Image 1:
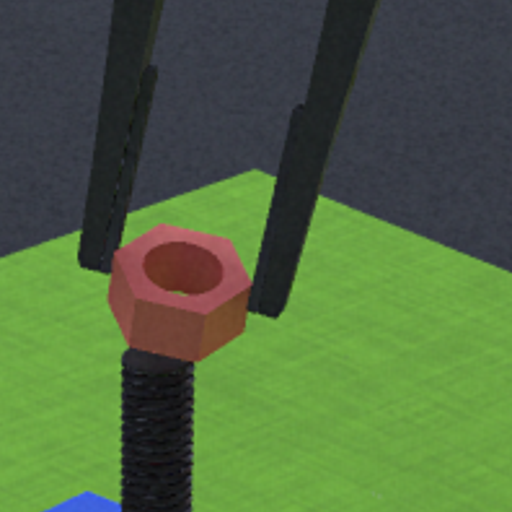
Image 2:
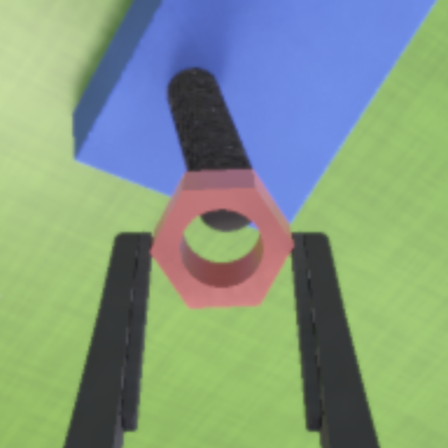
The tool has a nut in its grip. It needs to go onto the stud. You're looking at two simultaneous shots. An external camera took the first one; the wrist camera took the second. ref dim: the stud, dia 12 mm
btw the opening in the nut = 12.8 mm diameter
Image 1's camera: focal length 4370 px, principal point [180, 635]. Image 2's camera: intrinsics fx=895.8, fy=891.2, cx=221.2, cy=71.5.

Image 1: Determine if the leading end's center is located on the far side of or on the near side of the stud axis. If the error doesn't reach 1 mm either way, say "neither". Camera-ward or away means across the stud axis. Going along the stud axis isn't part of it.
Near side
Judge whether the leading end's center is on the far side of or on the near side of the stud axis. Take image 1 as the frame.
Near side
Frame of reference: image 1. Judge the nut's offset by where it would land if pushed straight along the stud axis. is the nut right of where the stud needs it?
yes
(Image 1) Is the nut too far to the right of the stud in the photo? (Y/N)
Y
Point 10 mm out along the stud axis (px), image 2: [242, 238]
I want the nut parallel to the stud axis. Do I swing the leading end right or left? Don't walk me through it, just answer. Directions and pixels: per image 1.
Right
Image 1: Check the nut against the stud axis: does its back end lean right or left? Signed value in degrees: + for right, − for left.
7
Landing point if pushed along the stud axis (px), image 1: [174, 359]
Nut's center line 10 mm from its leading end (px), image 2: [221, 248]
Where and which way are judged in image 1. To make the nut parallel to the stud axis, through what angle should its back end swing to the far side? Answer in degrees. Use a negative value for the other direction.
16
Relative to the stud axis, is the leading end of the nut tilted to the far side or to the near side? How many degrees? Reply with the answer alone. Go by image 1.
Far side, 16°
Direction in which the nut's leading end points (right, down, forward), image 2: [0.00, -0.18, 0.98]
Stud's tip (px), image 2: [230, 205]
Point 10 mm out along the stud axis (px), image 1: [158, 297]
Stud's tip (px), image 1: [158, 355]
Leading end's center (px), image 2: [221, 225]
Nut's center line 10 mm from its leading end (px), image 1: [183, 269]
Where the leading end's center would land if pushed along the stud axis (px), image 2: [214, 202]
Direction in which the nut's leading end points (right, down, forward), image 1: [-0.13, 0.71, 0.69]
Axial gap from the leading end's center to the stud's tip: 7 mm
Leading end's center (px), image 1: [175, 318]
